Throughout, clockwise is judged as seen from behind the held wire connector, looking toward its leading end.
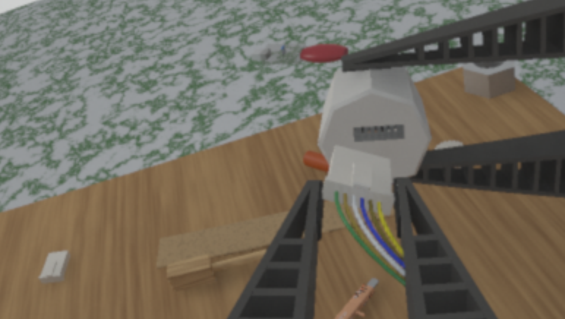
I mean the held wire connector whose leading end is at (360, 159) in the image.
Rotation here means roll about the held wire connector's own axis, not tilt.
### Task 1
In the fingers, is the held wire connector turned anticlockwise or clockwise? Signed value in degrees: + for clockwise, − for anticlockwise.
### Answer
17
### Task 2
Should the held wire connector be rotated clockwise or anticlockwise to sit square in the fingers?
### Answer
anticlockwise
